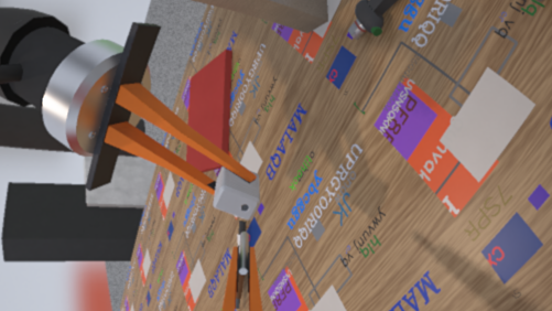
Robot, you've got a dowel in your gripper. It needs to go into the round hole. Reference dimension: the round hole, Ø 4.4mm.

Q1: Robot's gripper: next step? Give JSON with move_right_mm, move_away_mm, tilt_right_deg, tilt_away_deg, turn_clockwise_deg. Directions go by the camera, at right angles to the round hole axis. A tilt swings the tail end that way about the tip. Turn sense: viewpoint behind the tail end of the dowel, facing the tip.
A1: {"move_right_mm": 0.0, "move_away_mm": 0.0, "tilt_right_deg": 0, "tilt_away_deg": 0, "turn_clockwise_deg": 0}
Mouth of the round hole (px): (244, 208)
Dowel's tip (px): (244, 234)
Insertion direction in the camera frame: [0.03, -0.59, 0.81]
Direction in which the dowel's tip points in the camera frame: [0.04, -0.59, 0.81]
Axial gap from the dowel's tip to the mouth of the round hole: 26.1 mm
